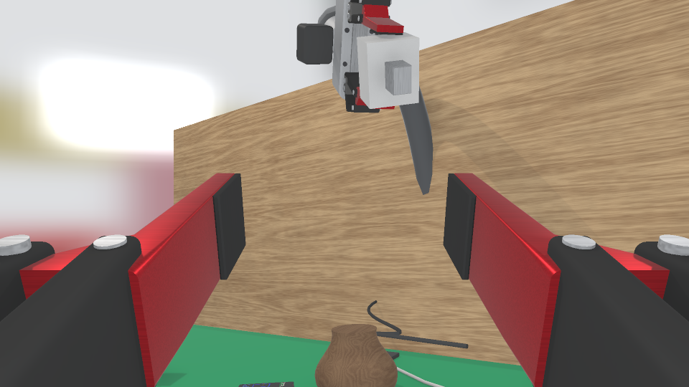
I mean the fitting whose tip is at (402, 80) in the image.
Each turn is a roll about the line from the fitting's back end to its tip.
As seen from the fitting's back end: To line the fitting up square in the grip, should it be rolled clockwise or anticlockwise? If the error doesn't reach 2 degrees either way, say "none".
anticlockwise
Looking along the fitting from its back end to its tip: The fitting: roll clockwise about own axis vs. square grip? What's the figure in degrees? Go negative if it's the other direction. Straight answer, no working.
+8
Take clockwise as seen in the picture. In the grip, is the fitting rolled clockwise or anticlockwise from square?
anticlockwise
